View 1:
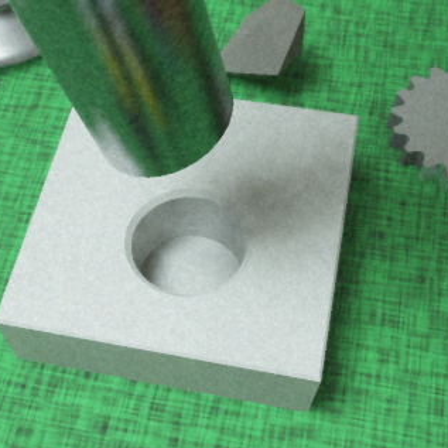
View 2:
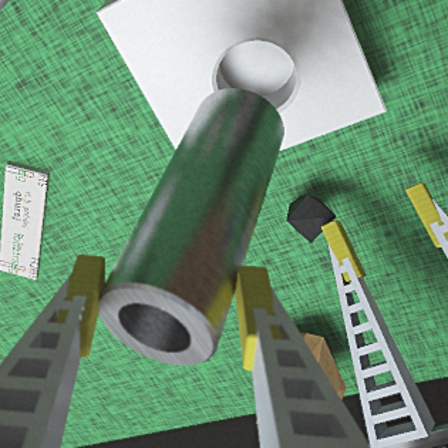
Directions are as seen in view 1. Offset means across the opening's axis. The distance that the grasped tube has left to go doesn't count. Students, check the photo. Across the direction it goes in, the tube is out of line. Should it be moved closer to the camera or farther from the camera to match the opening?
Closer
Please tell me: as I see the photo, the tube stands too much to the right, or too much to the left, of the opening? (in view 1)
Too much to the left
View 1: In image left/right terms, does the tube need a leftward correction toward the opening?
No
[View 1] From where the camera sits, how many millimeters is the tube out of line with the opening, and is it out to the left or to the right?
4.5 mm, to the left
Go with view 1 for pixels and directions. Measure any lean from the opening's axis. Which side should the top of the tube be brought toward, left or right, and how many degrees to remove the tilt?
Right, 16°
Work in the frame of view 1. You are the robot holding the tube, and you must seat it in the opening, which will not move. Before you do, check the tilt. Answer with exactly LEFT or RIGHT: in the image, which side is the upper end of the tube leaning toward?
LEFT
